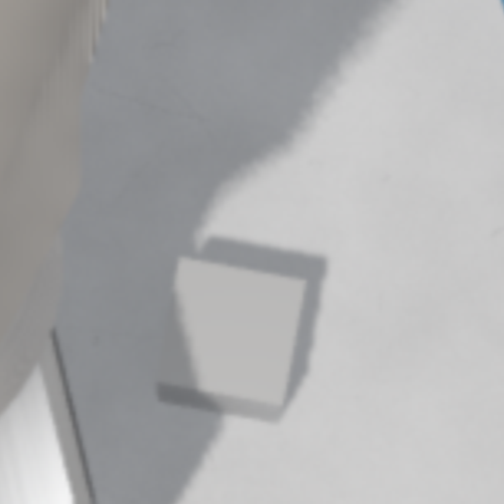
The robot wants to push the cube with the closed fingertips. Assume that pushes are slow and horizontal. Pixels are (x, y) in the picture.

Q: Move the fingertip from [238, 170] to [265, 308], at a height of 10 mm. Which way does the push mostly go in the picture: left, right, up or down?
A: down

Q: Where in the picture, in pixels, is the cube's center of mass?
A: [230, 342]

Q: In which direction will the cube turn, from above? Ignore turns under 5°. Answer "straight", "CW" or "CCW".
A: CW
